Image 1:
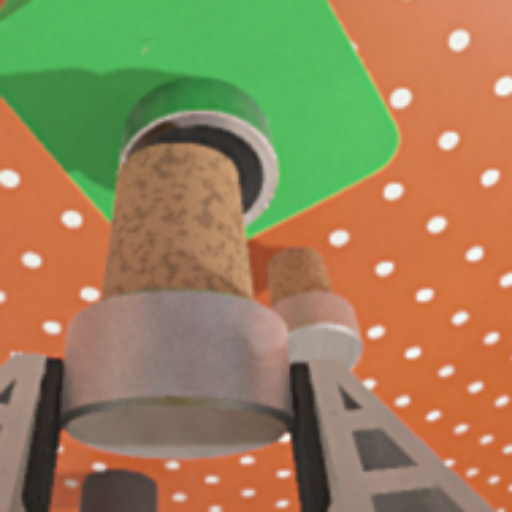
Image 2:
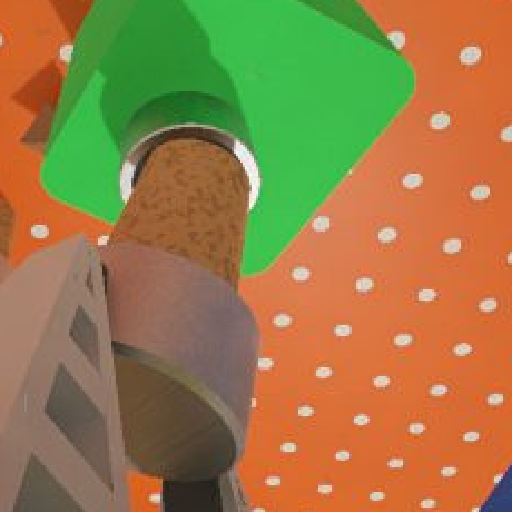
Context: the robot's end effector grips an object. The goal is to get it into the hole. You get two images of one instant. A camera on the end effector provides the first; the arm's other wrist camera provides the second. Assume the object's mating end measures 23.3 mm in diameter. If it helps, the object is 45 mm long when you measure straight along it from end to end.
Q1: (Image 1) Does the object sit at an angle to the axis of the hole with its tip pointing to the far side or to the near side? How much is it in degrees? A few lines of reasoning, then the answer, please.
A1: If it were straight, the object would be seen about 36° from end-on
It's seen about 54° from end-on
Its rear end leans 54 - 36 = 18° to the far side, so its tip points to the near side
So: Near side, 18 degrees
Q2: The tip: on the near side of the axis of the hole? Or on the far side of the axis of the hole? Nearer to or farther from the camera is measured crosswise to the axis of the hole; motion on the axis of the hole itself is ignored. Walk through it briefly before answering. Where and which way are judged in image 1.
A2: Image 1: tip at (177, 180), hole at (198, 180)
Image 2: tip at (197, 179), hole at (189, 185)
Let g be the gap along the axis, d the offset away from image 1's camera, and s the offset to the right in image 1
s ≈ -3.6 mm
In image 1 it looks -0.3 mm out along the axis: 0.59 g + 0.81 d + 0.02 s = -0.3
In image 2 it looks 1.7 mm across the axis (right is positive): -0.91 d + 0.42 s = 1.7
Solving: g = 4.5 mm, d = -3.5 mm
So: Near side
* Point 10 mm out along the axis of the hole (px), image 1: (200, 215)
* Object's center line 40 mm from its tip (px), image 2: (136, 381)
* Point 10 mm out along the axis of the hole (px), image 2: (192, 219)
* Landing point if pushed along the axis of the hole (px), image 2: (196, 165)
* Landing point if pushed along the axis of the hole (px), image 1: (177, 165)
